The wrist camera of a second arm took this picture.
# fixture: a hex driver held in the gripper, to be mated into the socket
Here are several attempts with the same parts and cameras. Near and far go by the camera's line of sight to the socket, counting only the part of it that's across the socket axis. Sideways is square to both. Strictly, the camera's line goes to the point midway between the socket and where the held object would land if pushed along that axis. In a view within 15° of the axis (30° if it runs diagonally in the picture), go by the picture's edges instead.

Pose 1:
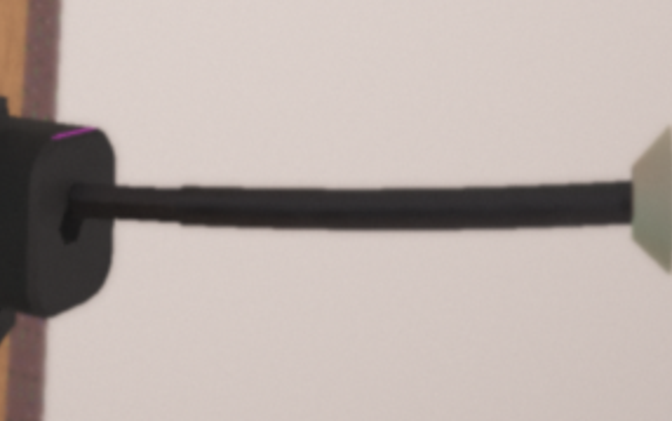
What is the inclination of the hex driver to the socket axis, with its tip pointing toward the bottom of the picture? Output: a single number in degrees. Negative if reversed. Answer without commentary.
6
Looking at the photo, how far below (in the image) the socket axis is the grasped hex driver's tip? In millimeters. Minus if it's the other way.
-2.3
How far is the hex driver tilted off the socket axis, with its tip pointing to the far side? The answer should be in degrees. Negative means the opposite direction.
-7
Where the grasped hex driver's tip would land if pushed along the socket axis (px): [71, 199]

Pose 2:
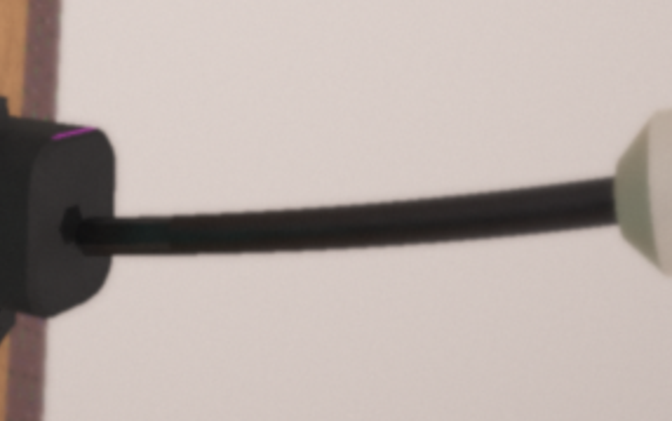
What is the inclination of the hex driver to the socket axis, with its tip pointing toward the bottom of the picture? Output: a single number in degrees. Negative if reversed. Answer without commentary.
9
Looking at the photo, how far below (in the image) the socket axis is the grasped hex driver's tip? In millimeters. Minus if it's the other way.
0.8
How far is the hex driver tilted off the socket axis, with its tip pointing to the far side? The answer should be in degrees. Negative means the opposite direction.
7
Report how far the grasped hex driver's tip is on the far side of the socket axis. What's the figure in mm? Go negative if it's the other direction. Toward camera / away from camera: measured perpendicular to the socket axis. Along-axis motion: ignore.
1.3
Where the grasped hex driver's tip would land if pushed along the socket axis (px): [76, 235]

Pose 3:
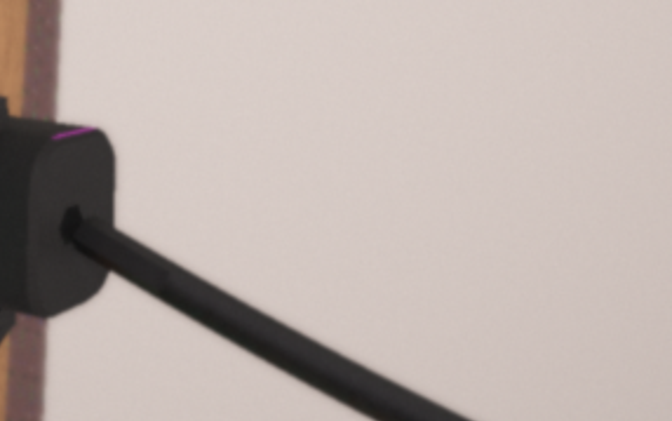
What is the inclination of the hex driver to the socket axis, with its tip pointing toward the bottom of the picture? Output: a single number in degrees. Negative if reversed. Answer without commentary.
-19
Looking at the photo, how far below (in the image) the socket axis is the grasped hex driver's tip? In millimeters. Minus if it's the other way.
0.4
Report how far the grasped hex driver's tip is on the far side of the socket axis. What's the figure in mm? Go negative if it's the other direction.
1.1
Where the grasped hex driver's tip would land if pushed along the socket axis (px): [76, 229]

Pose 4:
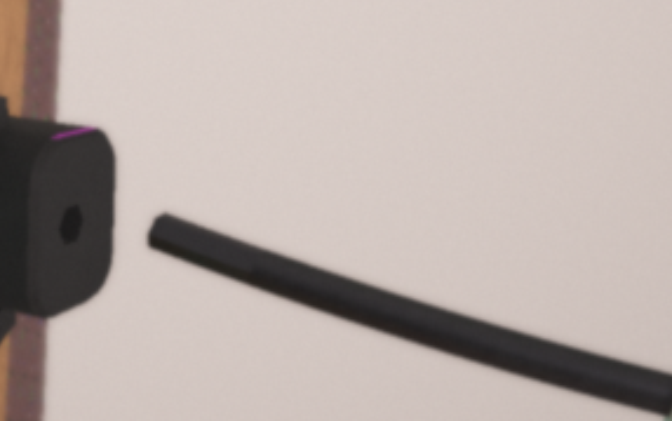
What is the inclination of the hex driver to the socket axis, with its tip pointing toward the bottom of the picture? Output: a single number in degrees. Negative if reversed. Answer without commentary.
-11
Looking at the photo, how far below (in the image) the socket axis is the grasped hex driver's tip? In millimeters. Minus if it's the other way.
-0.9
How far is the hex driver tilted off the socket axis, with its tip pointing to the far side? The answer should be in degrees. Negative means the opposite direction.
-9
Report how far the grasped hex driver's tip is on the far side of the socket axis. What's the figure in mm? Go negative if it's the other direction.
3.3
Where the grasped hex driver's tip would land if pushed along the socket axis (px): [91, 218]

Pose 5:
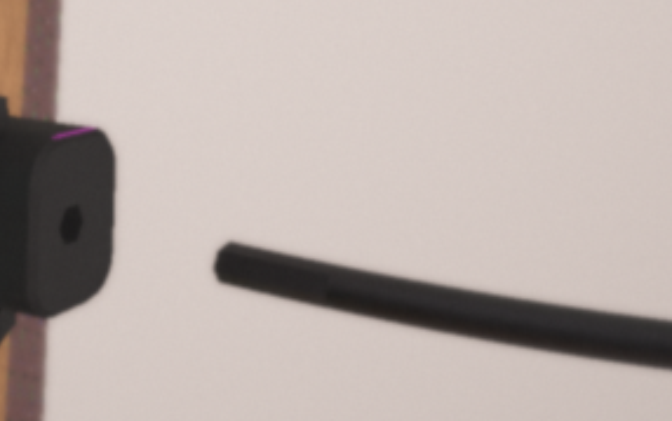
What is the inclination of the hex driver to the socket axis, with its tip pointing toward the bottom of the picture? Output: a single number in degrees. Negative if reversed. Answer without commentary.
-4
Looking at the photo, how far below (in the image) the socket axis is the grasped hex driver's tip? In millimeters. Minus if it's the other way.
0.9
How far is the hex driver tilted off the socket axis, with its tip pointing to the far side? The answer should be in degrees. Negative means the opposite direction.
2
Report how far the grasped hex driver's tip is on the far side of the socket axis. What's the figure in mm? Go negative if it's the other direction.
-1.8
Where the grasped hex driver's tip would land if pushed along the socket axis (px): [58, 232]

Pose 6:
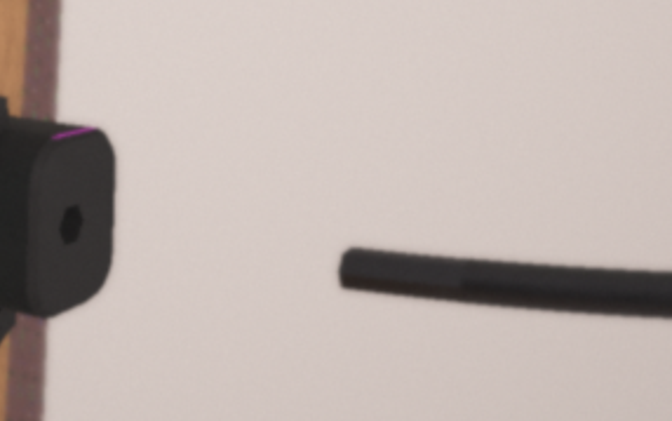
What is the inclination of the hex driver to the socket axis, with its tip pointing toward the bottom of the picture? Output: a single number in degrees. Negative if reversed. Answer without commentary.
0
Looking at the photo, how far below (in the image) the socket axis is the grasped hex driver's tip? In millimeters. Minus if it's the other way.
0.0
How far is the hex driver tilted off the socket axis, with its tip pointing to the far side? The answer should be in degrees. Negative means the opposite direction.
0
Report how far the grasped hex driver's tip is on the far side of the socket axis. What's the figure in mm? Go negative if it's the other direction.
0.0
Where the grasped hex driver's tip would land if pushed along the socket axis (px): [71, 224]
